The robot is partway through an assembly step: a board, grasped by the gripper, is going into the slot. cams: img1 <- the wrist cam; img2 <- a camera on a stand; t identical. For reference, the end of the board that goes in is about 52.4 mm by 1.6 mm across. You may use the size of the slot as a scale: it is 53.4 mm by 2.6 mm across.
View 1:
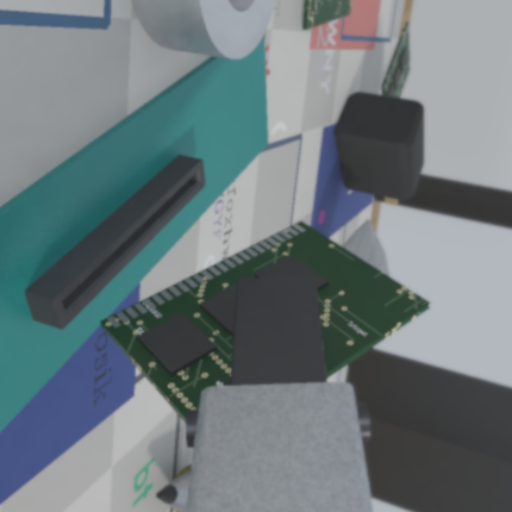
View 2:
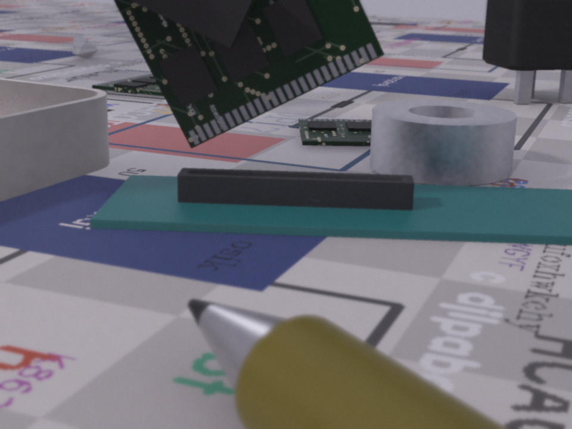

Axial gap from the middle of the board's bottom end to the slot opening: 18.9 mm
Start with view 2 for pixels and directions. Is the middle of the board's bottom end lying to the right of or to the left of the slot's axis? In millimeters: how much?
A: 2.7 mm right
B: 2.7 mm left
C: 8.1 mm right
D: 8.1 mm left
B
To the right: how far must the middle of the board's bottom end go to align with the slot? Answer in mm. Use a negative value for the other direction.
2.7
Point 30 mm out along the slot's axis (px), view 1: [260, 263]
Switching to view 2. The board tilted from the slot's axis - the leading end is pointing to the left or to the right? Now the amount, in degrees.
Right, 27°
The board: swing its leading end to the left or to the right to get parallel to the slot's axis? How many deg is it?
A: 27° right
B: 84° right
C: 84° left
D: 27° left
D
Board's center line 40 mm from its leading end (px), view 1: [334, 370]
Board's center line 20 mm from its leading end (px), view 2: [249, 27]
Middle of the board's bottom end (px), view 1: [210, 268]
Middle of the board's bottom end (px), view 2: [286, 102]
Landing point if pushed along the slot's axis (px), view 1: [137, 249]
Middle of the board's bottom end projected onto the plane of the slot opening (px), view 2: [284, 177]
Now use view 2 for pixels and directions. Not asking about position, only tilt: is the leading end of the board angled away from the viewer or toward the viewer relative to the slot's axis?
Toward
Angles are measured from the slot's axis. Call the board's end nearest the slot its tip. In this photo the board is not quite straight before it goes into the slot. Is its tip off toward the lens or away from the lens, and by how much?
Toward the lens, 3°
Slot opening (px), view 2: [295, 175]
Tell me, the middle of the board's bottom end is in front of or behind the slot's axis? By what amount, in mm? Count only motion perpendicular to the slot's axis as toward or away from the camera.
In front, 2.6 mm
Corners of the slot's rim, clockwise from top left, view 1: [65, 301], [198, 173], [199, 181], [67, 311]
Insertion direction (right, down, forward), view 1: [-0.93, -0.21, 0.32]
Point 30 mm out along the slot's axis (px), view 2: [298, 55]
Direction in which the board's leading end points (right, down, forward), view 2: [0.44, 0.87, 0.21]
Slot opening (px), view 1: [141, 233]
